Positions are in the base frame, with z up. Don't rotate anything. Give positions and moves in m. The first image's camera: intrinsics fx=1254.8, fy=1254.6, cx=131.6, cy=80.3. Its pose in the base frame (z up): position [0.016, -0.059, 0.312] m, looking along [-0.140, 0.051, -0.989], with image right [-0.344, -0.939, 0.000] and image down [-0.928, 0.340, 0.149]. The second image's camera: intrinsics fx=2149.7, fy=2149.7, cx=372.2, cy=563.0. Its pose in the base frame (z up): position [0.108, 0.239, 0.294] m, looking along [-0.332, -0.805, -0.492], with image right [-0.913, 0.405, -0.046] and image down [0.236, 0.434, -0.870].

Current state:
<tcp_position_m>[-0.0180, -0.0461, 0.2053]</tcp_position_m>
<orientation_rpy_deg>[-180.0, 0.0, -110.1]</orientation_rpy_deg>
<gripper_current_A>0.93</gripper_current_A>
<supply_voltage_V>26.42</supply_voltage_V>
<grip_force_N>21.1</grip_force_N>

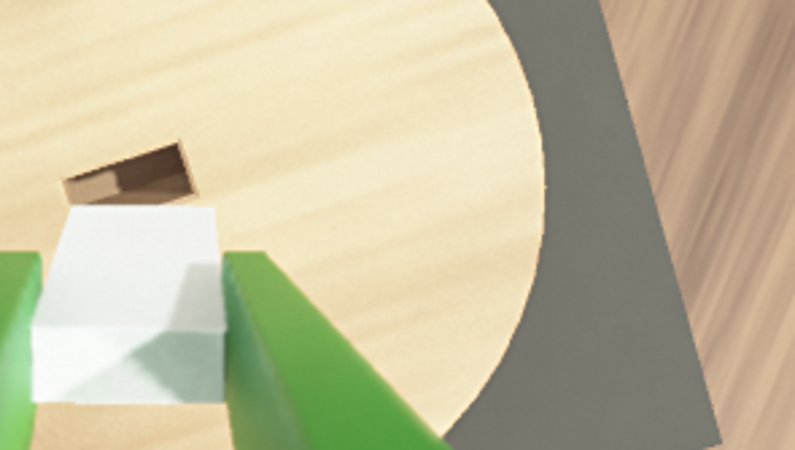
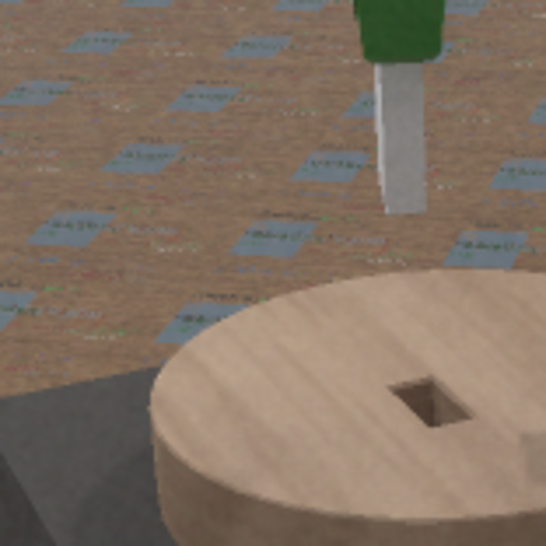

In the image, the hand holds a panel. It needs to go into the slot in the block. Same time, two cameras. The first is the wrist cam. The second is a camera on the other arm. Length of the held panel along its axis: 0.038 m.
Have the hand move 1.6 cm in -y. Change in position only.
[0.0000, -0.0160, 0.0000]
